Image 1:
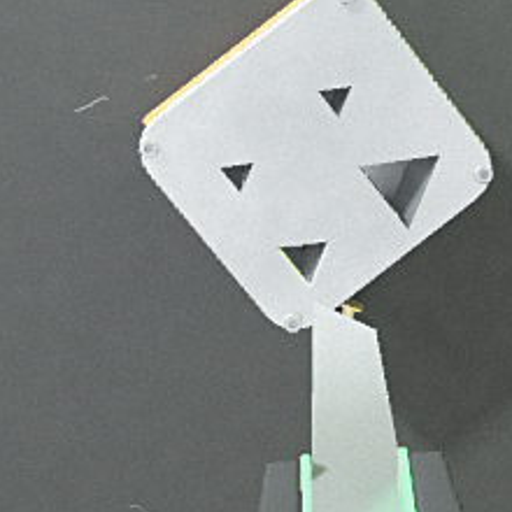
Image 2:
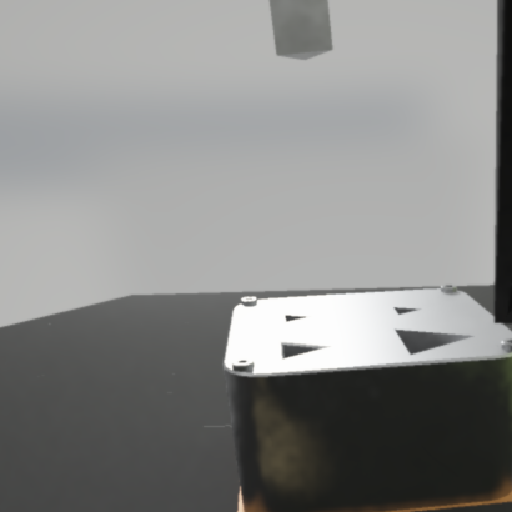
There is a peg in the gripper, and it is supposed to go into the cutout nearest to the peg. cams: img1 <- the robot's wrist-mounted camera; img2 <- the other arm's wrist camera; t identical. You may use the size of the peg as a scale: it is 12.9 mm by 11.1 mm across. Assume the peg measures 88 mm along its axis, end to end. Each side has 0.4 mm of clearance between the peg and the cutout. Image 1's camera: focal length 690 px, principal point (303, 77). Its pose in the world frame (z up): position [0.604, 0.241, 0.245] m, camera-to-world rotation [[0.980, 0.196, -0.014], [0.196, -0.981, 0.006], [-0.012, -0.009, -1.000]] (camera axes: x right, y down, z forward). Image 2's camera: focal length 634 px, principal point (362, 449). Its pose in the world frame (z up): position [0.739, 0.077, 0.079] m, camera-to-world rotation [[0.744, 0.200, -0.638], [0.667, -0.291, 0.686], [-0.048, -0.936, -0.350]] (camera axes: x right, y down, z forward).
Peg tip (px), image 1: (336, 332)
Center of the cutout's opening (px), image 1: (306, 259)
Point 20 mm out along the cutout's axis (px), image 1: (310, 285)
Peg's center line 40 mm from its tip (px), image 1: (344, 467)
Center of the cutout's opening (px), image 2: (298, 348)
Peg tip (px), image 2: (304, 55)
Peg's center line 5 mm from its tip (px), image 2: (301, 30)
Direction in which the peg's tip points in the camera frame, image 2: [0.10, 0.91, 0.41]
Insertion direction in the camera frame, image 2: [0.03, 0.89, 0.46]
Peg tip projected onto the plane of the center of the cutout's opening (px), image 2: (322, 339)
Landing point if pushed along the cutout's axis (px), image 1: (310, 225)
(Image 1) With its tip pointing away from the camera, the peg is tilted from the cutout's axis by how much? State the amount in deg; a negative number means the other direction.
1
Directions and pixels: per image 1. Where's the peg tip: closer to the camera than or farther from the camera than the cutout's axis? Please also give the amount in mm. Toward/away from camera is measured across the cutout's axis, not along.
Closer, 9.3 mm
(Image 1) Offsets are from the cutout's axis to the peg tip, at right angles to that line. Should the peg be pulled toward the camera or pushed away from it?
pushed
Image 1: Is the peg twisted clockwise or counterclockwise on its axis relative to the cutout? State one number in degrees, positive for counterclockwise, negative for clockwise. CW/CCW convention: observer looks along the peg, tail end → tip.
-33
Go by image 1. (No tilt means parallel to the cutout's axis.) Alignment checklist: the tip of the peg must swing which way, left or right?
left
